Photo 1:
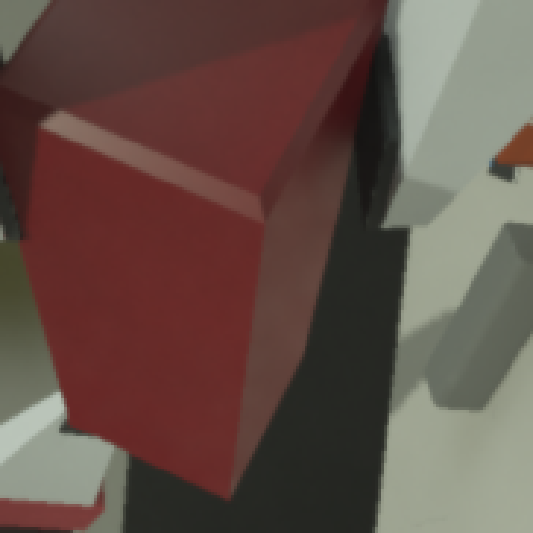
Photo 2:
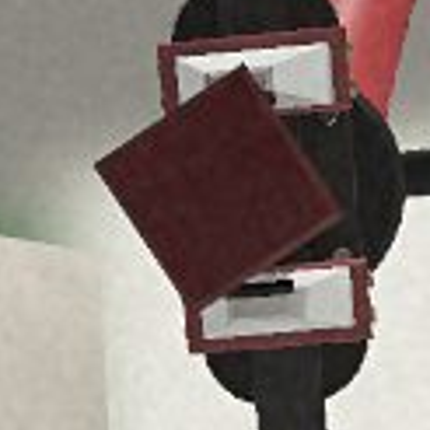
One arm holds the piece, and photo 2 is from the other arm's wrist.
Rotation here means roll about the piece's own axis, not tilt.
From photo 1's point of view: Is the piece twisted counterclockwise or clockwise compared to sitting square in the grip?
clockwise
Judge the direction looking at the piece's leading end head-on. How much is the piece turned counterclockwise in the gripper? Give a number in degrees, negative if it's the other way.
28
